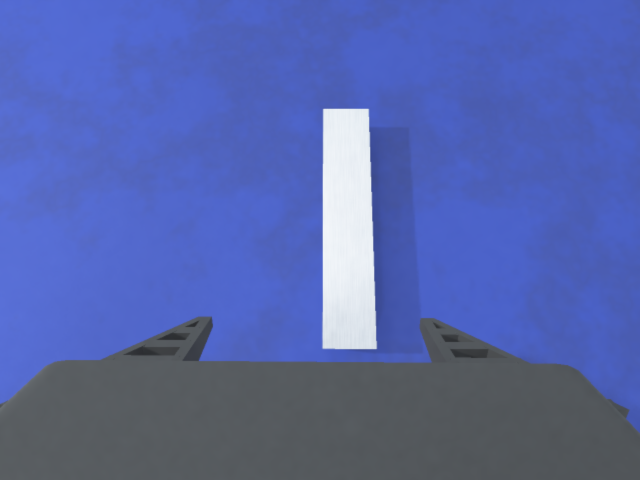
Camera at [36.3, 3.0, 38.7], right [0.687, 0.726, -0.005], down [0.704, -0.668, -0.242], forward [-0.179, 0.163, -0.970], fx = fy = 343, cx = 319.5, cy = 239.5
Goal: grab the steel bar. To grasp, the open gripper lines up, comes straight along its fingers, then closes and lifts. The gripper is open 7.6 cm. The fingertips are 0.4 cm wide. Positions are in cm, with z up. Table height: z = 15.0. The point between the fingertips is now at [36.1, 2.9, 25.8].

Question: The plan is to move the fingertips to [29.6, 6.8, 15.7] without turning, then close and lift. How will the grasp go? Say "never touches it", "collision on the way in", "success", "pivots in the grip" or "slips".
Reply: collision on the way in
